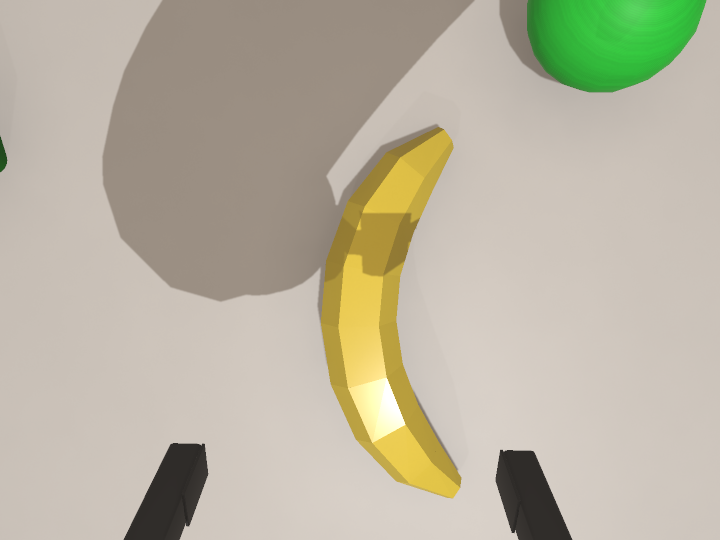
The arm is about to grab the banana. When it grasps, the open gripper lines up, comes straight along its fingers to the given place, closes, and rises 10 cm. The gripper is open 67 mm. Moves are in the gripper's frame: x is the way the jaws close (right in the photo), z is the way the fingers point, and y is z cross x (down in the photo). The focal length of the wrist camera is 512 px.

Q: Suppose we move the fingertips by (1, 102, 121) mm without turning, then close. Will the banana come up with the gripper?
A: No.
